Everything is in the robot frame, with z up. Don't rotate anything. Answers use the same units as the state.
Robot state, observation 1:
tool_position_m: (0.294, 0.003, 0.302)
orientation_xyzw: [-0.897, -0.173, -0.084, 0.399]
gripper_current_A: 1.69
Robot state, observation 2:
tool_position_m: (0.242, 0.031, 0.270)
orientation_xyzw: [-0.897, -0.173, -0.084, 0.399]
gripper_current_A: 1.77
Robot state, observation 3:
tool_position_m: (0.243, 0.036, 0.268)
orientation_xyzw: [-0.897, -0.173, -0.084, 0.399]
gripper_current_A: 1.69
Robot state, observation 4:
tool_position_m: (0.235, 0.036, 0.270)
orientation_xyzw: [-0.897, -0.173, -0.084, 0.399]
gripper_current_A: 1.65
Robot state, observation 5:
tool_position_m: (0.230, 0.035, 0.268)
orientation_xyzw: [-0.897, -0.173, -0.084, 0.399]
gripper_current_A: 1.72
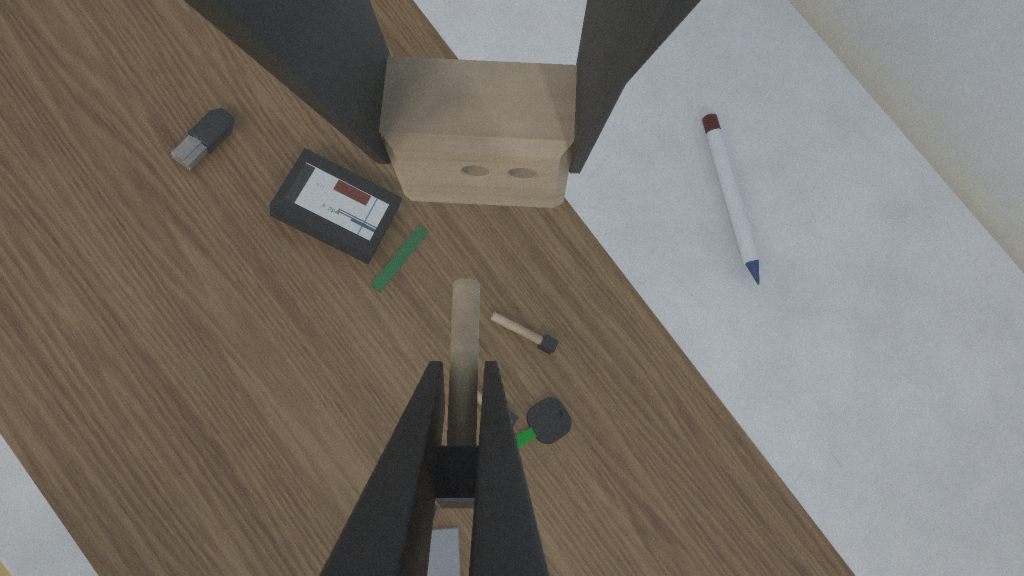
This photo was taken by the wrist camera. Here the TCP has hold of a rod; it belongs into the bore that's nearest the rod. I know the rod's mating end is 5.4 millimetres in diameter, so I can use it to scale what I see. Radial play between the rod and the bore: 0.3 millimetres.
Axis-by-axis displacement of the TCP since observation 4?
(-0.005, -0.001, -0.002)
